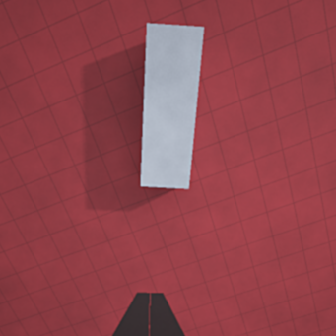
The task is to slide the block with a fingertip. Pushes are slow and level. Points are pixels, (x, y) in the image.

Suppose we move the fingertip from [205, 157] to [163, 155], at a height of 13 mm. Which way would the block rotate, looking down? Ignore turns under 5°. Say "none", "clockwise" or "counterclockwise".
clockwise
